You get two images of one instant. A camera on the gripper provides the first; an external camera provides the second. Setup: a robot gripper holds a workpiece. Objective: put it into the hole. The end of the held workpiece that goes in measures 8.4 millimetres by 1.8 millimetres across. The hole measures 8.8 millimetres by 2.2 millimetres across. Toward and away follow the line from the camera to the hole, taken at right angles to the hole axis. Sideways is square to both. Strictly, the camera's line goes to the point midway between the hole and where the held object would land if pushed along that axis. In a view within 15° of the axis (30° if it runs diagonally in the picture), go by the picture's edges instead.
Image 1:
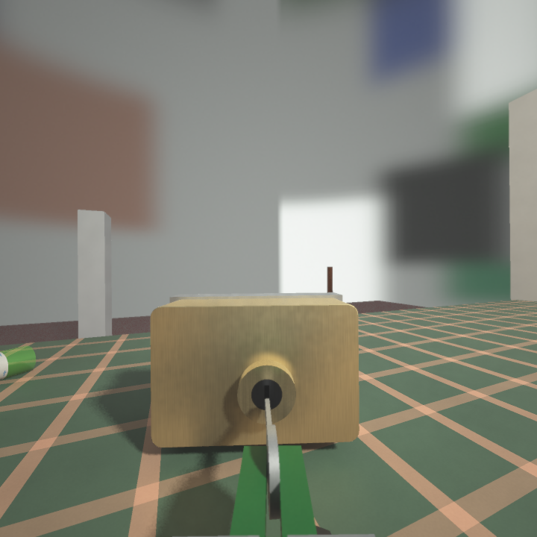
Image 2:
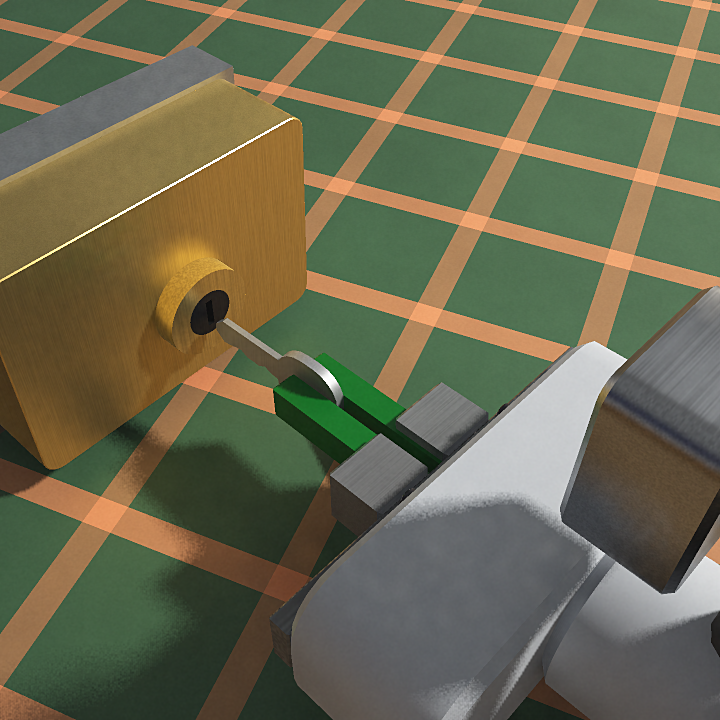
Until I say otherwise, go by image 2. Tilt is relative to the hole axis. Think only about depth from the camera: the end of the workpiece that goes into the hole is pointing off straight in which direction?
Toward the camera
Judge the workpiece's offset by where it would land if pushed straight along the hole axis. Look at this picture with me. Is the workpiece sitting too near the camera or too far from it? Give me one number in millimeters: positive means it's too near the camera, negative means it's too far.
-2.3 mm
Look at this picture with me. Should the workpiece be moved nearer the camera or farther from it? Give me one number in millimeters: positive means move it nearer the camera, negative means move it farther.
+2.3 mm
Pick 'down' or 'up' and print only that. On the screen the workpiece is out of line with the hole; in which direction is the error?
down
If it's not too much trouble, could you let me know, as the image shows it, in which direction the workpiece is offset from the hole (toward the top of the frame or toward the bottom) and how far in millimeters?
Toward the bottom of the frame, 1.4 mm
